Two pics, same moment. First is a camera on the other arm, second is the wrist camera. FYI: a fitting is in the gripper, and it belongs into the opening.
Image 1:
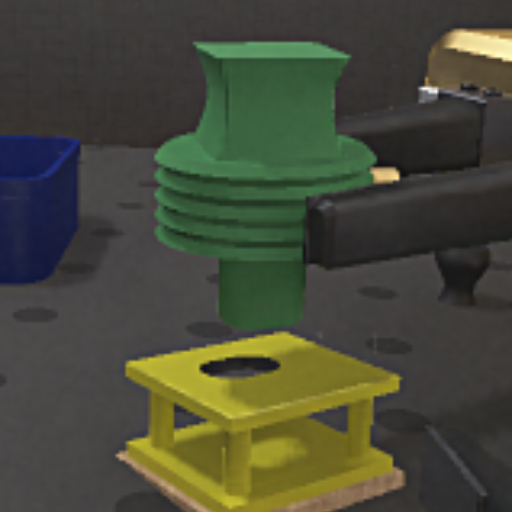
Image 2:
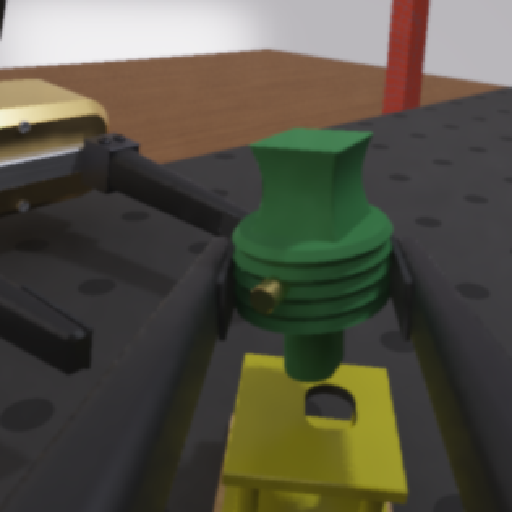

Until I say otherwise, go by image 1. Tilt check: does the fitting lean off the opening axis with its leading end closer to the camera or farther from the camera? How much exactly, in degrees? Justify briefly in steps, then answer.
If it were straight, the fitting would be seen about 75° from end-on
It's seen about 66° from end-on
Its back end leans 75 - 66 = 9° closer to the camera, so its leading end points farther from the camera
=> farther, 9°
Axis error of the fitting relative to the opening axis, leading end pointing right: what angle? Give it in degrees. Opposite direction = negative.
-1
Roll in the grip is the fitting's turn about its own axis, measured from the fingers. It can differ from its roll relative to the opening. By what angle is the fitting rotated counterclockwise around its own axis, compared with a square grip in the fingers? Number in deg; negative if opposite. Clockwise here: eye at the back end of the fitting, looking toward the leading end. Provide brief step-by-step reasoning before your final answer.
Across its leading end, its midline runs from (221, 319) to (299, 313)
Square in the fingers, that would run from (227, 325) to (292, 308)
So it's rolled about 21° clockwise
=> -21
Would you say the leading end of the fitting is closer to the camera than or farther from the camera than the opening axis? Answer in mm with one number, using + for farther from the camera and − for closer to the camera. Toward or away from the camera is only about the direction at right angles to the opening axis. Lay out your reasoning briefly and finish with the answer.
Image 1: leading end at (260, 316), opening at (240, 366)
Image 2: leading end at (314, 364), opening at (330, 406)
Let g be the gap along the axis, d the offset away from image 1's camera, and s the offset to the right in image 1
s ≈ 3.9 mm
In image 1 it looks 10.1 mm out along the axis: 0.95 g + 0.31 d = 10.1
In image 2 it looks -5.3 mm across the axis (right is positive): 0.86 d - 0.51 s = -5.3
Solving: g = 11.9 mm, d = -3.8 mm
=> -3.8
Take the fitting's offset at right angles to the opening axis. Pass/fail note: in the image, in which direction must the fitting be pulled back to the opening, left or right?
Left
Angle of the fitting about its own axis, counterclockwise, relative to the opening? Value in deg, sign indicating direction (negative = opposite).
-21
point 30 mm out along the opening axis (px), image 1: (243, 223)
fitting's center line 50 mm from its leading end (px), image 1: (269, 66)
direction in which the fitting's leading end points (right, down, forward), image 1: [0.00, 0.90, 0.43]
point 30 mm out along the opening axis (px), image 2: (348, 296)
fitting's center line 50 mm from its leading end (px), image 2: (314, 153)
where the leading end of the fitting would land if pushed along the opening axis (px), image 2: (308, 406)
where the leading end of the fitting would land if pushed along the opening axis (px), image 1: (259, 372)
